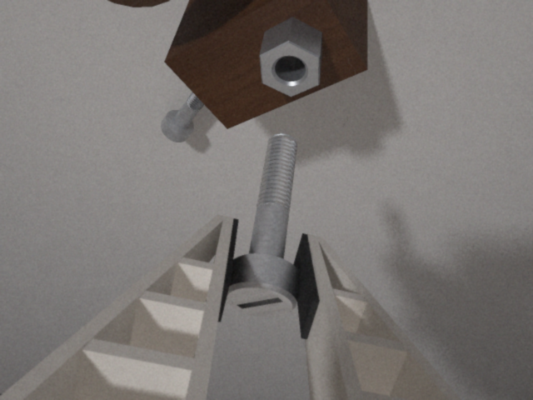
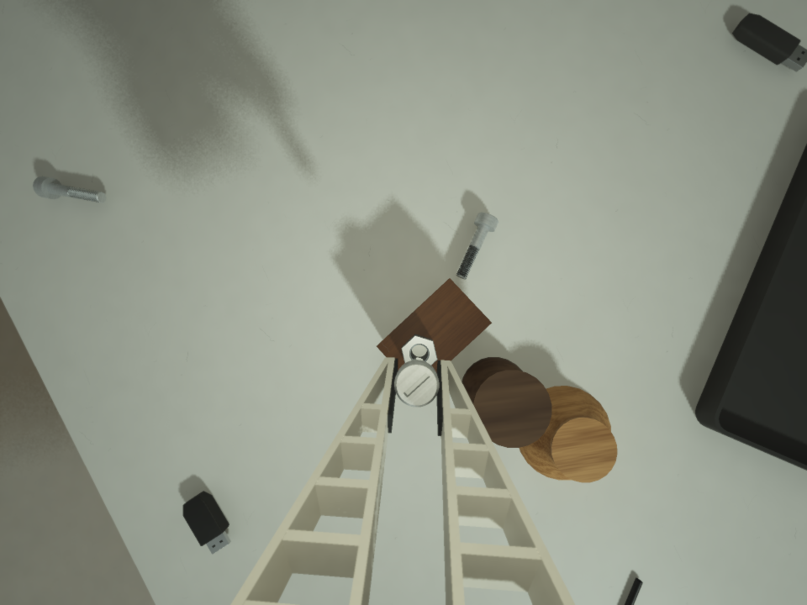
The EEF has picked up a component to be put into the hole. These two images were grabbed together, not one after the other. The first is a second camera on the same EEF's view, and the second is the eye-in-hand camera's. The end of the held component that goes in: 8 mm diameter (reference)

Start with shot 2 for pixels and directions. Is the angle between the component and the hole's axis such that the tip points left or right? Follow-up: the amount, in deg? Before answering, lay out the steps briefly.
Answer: Tip at (417, 366)
30 mm back along its center line: (417, 377)
If it were straight, that would be at (417, 377)
The difference has a component of 0.0 px right
At about 2.65 px/mm, that's 0.0 / 2.65 = 0.0 mm
Its back end leans asin(0.0 / 30) = 0° that way
=> 0 degrees
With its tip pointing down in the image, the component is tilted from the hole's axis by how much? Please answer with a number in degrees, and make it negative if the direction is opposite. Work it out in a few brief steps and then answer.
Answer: Tip at (417, 366)
30 mm back along its center line: (417, 377)
If it were straight, that would be at (417, 377)
The difference has a component of 0.0 px down in the image
At about 2.66 px/mm, that's 0.0 / 2.66 = 0.0 mm
Its back end leans asin(0.0 / 30) = 0° that way
=> 0
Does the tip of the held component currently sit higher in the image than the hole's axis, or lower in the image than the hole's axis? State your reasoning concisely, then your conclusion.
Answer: Tip at (417, 366), hole at (419, 353)
Gap along the axis ≈ 32.3 mm
Pushed straight in, it lands at (417, 357)
Its miss has a component of 4.0 px down in the image
Scale that way ≈ 1.83 px/mm
Offset = 4.0 / 1.83 = 2.2 mm
=> lower
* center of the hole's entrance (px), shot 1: (289, 71)
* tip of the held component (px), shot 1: (282, 143)
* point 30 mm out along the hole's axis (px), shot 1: (279, 141)
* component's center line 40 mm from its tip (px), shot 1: (262, 279)
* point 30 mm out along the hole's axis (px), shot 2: (419, 360)
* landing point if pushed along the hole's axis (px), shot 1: (293, 65)
